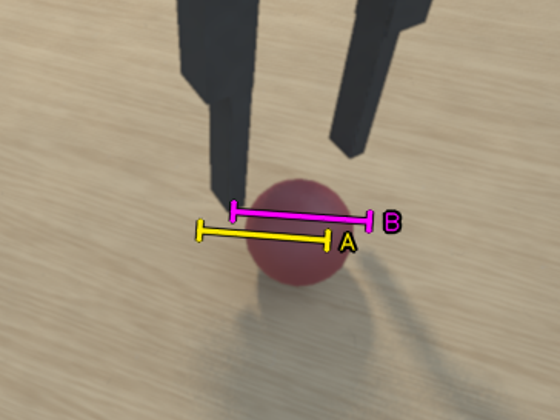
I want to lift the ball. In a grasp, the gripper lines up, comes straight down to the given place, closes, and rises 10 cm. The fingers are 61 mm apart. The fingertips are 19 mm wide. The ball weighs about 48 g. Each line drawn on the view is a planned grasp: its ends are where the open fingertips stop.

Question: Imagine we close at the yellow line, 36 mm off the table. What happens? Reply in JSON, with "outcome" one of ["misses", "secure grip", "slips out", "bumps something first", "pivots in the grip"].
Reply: {"outcome": "bumps something first"}
